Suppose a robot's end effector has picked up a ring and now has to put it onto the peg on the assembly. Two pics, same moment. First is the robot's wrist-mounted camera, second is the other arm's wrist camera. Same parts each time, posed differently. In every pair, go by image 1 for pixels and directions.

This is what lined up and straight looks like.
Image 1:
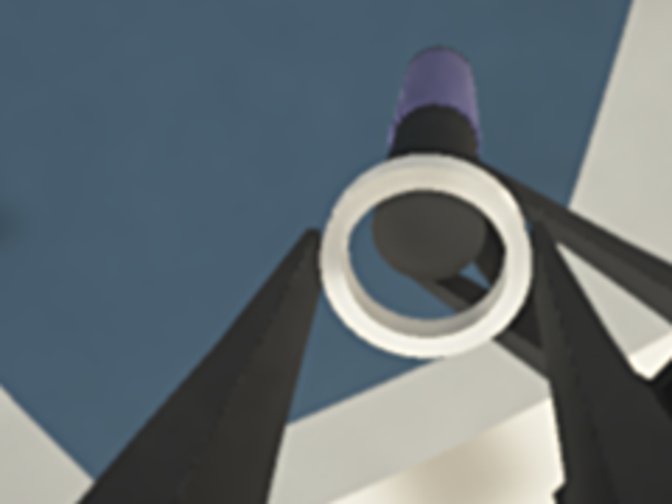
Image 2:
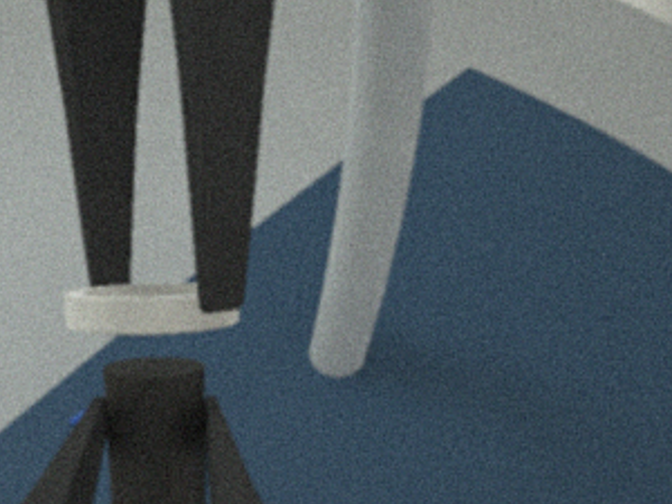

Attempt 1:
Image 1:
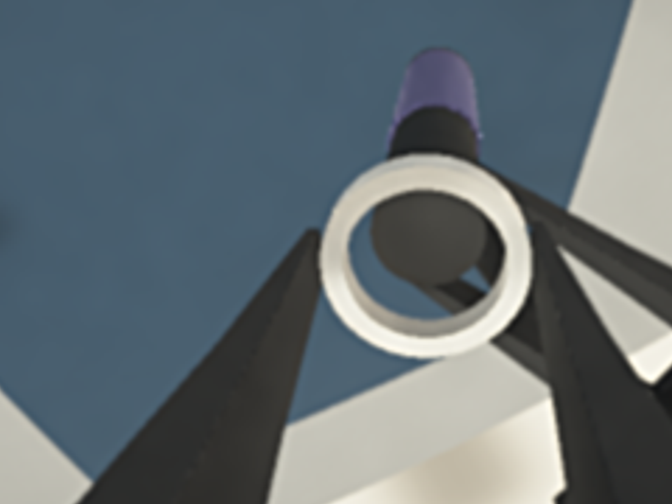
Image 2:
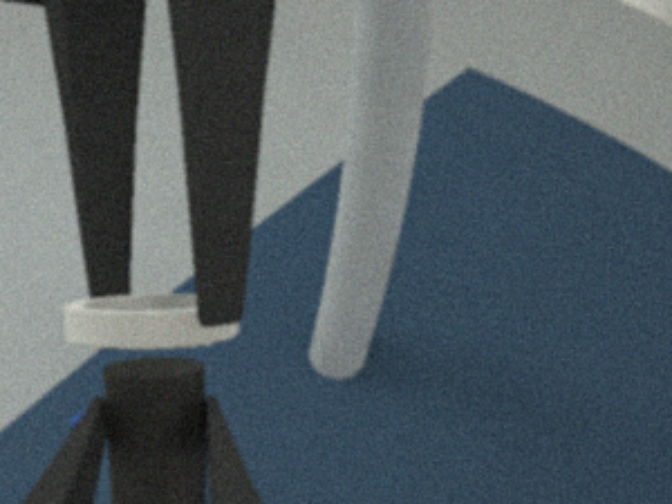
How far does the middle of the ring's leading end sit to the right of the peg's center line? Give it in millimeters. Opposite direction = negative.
0
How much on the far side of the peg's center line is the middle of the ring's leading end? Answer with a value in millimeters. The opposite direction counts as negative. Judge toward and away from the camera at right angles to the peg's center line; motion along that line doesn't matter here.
0
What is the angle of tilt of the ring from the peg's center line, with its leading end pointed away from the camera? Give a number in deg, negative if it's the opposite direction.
0.0
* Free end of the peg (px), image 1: (427, 234)
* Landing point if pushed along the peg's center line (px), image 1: (427, 235)
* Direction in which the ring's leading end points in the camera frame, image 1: [0.01, -0.39, 0.92]
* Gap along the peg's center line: 8 mm

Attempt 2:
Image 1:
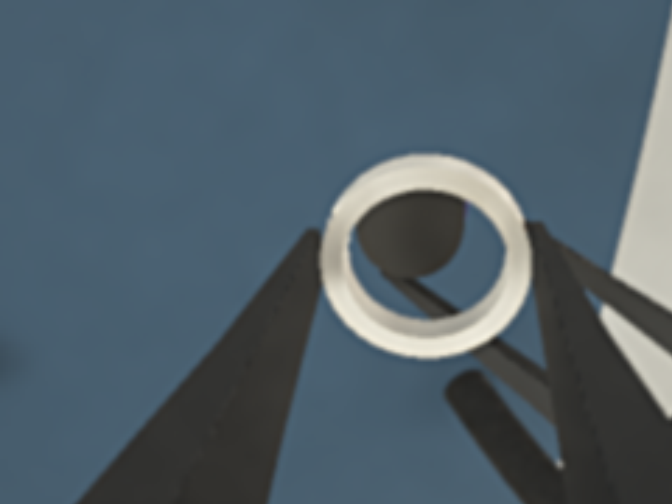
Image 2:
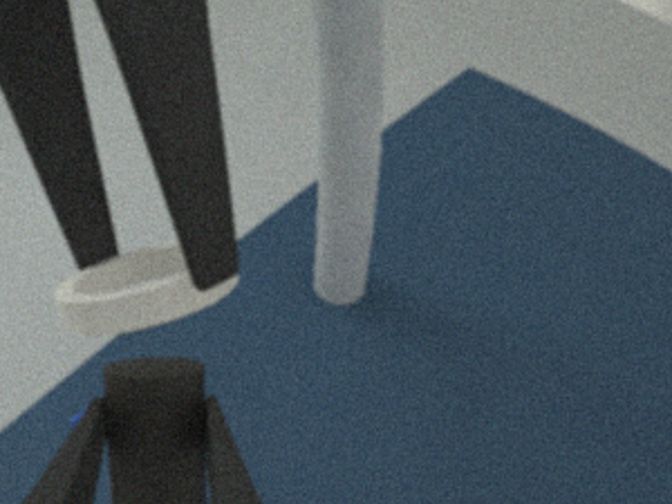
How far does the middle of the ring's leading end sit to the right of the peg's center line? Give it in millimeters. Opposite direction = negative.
5
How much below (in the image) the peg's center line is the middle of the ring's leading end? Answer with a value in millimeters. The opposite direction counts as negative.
4
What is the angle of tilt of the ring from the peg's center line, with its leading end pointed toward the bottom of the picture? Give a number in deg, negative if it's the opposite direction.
-17.1
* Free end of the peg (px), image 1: (409, 224)
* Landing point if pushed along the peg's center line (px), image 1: (430, 240)
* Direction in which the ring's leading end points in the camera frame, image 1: [0.02, -0.39, 0.92]
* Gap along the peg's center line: 17 mm

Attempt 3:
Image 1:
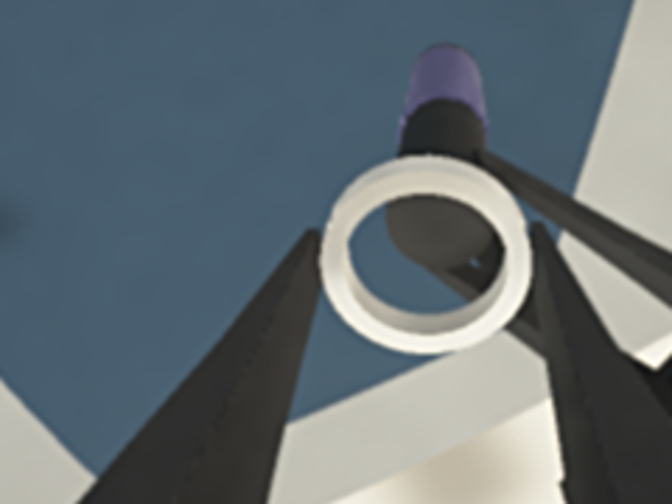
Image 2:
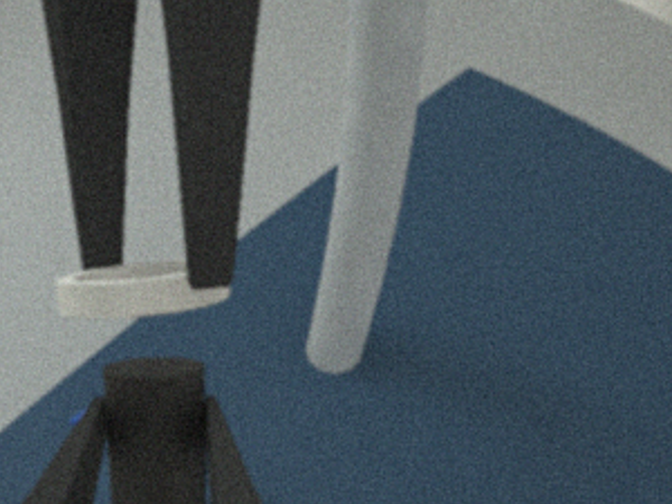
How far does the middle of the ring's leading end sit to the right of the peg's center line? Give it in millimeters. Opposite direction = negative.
-3
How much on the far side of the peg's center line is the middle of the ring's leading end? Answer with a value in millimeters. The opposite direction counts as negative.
0
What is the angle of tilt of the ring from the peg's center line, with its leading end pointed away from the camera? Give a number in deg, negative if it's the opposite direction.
-4.8
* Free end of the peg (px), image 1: (440, 218)
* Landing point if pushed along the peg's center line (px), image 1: (428, 219)
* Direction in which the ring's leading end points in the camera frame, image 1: [0.01, -0.47, 0.88]
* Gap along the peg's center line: 15 mm
